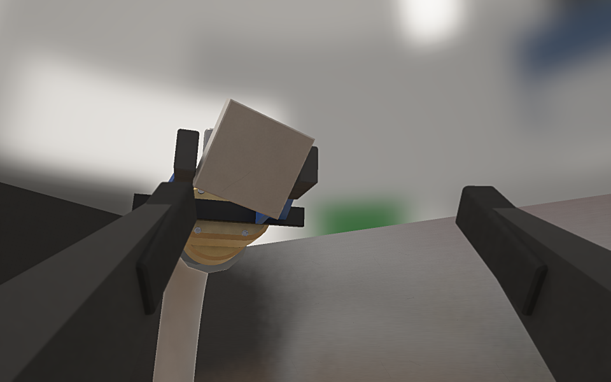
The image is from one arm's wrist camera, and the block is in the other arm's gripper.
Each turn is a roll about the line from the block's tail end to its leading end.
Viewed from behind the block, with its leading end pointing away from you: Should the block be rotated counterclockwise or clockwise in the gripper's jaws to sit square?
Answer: Clockwise

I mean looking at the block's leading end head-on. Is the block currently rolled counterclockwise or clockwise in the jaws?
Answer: Clockwise

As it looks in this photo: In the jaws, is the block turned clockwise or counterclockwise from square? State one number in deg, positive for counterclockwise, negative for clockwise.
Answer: -17

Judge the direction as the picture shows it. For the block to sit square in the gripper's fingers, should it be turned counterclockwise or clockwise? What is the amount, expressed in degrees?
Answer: 17° counterclockwise
